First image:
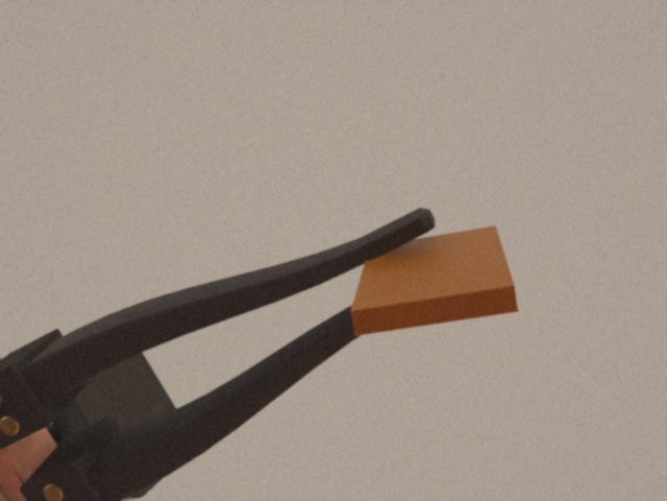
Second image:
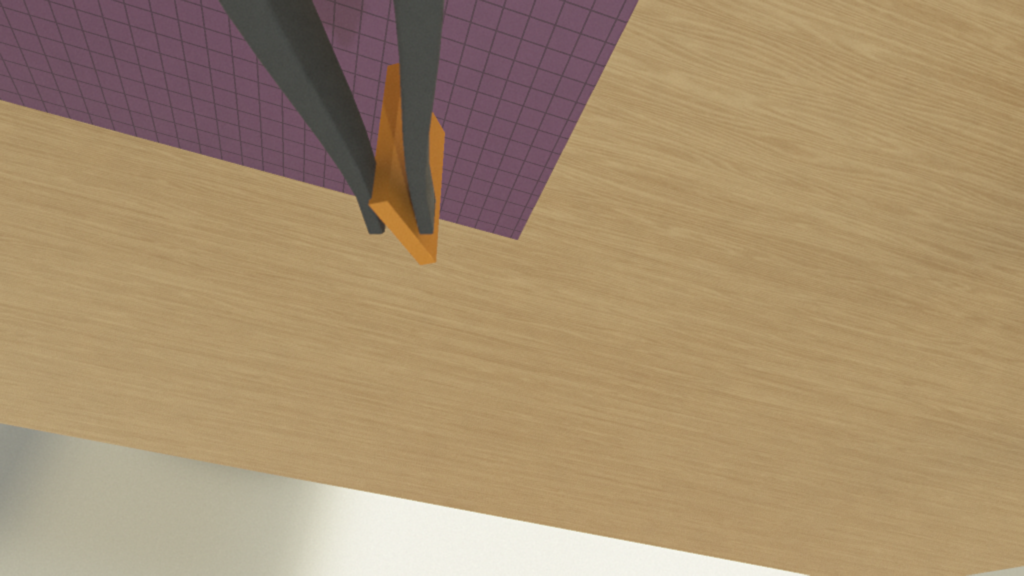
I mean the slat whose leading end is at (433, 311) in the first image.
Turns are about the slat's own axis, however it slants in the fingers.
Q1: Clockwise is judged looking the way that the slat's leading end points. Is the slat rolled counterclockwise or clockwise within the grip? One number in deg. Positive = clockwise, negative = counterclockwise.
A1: -17
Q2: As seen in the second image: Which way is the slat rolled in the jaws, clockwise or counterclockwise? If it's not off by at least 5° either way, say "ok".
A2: counterclockwise
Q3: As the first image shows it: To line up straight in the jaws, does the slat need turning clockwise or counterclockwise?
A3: counterclockwise
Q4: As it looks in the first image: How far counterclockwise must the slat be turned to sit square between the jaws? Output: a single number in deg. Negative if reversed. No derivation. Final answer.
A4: 17
